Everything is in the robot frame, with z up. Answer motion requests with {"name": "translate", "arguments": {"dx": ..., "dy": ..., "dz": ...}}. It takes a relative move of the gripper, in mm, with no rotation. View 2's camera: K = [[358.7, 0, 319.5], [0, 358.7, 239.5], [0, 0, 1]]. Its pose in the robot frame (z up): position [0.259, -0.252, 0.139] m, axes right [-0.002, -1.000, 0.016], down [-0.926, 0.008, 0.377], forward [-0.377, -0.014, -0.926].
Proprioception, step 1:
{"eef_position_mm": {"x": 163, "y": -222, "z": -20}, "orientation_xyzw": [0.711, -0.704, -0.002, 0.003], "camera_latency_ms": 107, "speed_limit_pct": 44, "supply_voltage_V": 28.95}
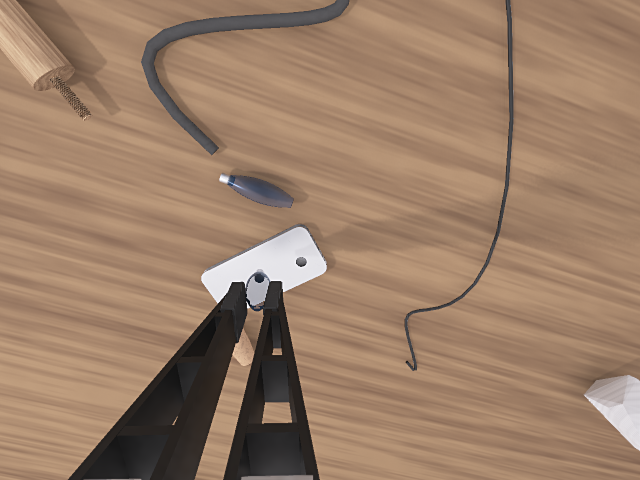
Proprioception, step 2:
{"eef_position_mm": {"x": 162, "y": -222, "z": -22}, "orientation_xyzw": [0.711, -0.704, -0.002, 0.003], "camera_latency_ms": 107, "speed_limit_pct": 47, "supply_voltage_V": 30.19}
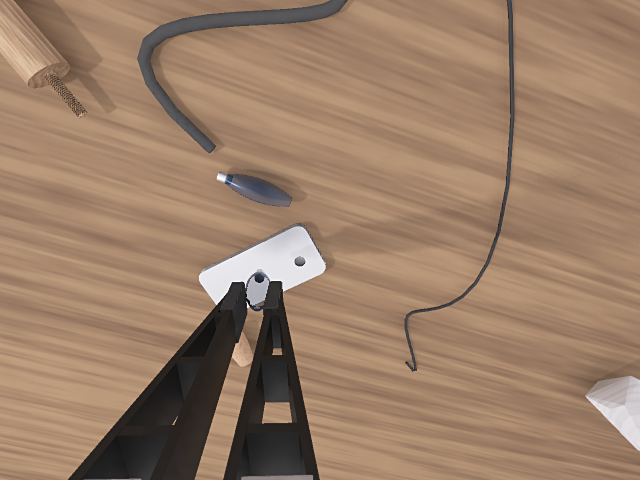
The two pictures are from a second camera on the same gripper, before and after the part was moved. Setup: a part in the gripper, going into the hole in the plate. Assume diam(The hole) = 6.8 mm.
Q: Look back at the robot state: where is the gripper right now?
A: {"x": 162, "y": -222, "z": -22}
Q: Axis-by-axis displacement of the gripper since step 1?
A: {"x": -1, "y": 0, "z": -2}
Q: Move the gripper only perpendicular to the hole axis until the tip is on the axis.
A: {"name": "translate", "arguments": {"dx": -2, "dy": -23, "dz": 0}}
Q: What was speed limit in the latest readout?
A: 47%
